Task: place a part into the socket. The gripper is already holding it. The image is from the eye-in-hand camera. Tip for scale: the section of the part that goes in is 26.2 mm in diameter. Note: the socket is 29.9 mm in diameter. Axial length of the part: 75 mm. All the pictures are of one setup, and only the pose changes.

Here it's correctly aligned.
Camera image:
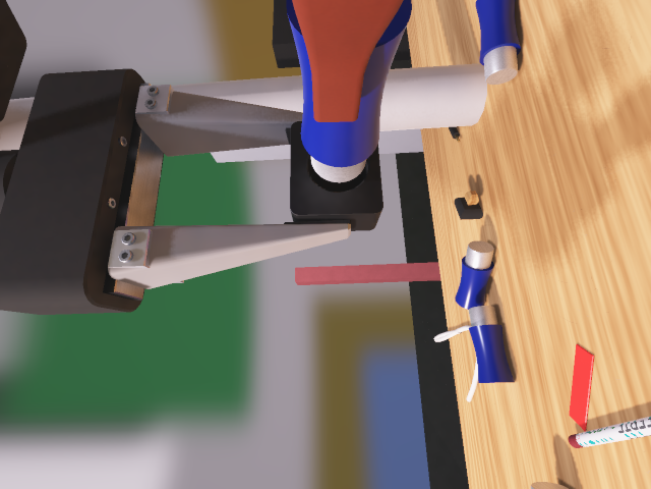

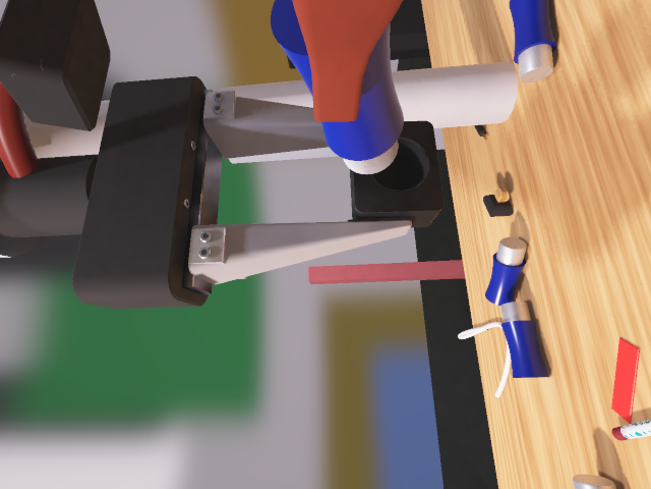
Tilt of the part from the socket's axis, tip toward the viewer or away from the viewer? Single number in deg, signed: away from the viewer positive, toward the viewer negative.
6

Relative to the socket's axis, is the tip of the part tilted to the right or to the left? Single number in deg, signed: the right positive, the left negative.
13

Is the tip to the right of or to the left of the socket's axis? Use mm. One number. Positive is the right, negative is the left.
-15.0
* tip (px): [370, 150]
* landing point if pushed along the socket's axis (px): [367, 165]
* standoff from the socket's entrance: 13.7 mm

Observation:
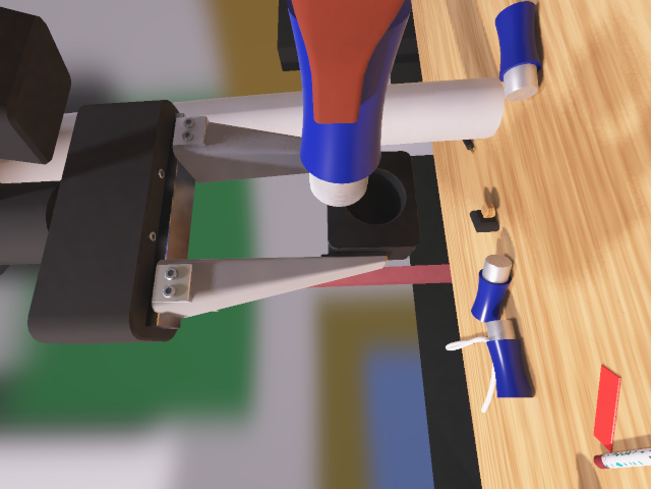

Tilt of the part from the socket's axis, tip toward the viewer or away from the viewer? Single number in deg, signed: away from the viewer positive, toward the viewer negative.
-12

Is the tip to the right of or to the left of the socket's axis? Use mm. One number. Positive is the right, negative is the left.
-17.7
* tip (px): [338, 184]
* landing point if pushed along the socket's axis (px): [337, 195]
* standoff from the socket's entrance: 11.5 mm

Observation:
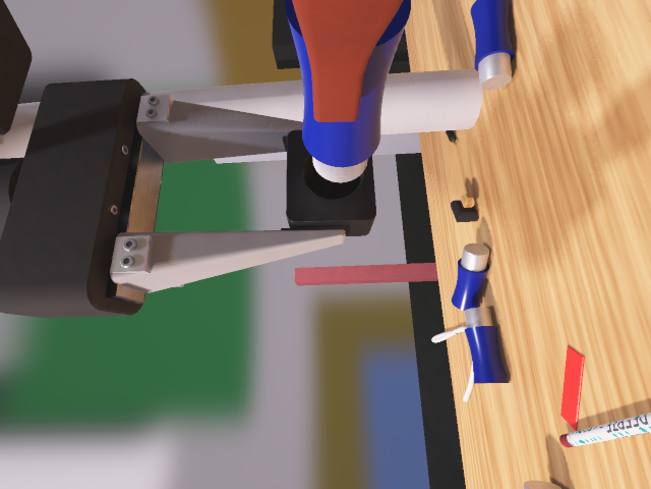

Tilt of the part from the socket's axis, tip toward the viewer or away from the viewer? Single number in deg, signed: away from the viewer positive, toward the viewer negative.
0

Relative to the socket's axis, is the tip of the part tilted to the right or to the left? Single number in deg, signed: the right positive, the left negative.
1

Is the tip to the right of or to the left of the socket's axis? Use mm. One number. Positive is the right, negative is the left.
3.2
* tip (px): [340, 159]
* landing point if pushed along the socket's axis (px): [339, 169]
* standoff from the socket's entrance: 9.7 mm

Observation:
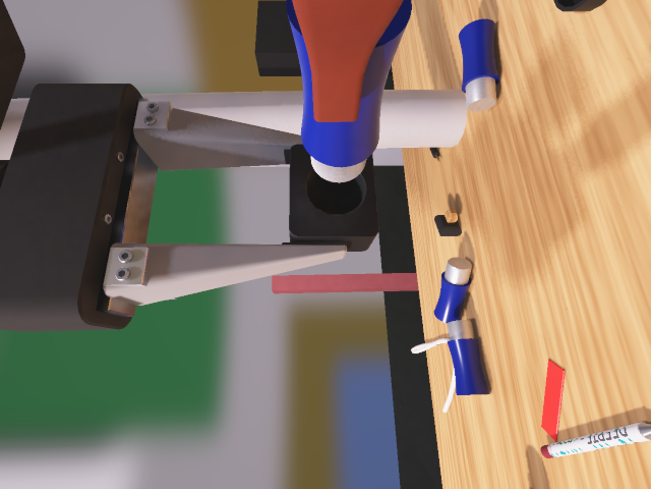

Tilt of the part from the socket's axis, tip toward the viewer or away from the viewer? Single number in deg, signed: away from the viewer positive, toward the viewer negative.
2

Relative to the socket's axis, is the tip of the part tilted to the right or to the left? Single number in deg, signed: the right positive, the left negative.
4

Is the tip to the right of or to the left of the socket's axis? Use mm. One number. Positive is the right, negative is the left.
-1.5
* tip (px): [338, 159]
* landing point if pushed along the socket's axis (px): [335, 173]
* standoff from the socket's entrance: 13.0 mm

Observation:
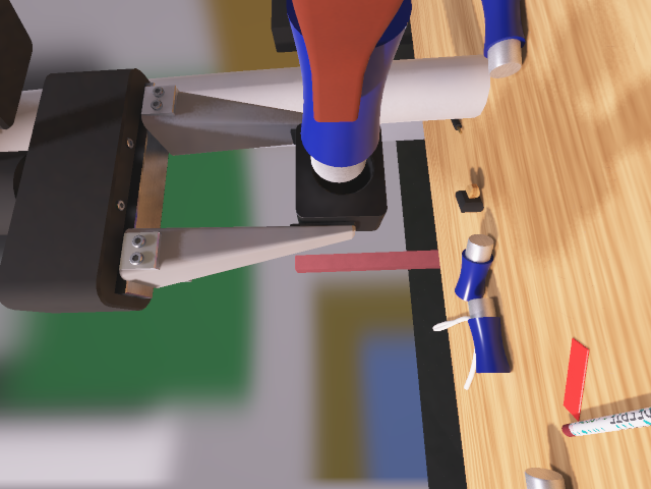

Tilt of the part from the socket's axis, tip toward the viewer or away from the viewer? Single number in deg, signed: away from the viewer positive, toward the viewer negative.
-2

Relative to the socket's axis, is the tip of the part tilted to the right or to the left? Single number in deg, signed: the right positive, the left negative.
0

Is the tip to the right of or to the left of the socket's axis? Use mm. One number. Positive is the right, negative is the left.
-2.5
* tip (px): [338, 159]
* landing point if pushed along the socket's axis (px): [337, 165]
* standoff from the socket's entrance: 6.1 mm

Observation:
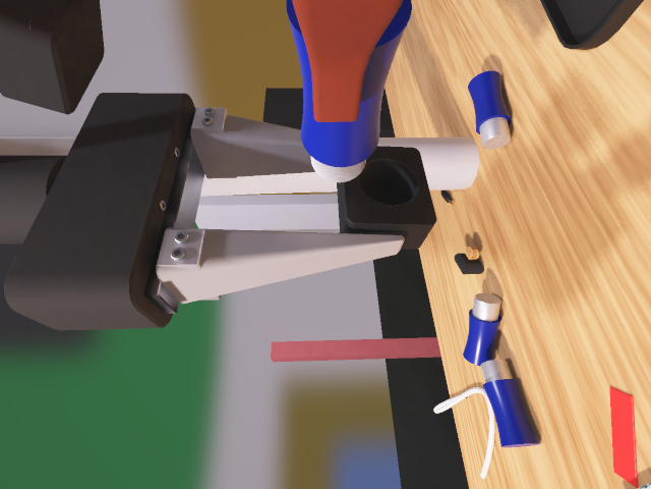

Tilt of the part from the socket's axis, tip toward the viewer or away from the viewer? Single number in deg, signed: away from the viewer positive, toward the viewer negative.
14

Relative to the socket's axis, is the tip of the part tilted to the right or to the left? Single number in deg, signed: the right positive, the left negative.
1

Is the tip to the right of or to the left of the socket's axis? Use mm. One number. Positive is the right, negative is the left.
-26.7
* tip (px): [338, 159]
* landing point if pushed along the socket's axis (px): [335, 175]
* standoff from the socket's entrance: 11.2 mm

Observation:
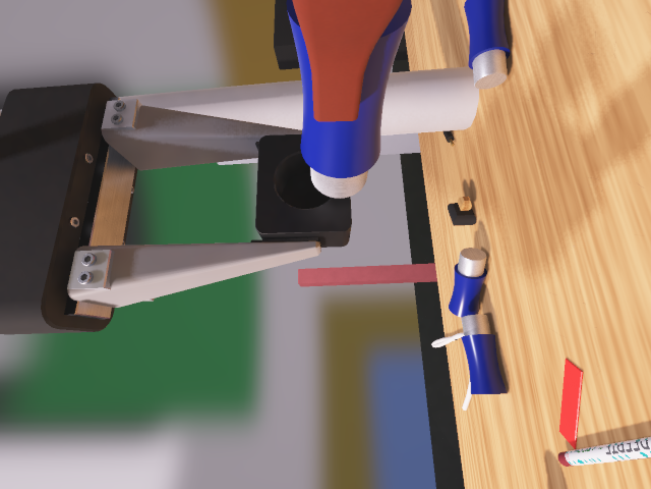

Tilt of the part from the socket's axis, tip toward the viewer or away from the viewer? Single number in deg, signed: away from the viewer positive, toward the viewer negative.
-7

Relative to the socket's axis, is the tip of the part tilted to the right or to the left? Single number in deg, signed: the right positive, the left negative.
-1

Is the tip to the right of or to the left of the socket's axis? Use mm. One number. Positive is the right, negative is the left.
15.4
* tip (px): [338, 175]
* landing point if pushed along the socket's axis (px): [338, 177]
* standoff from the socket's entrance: 1.8 mm
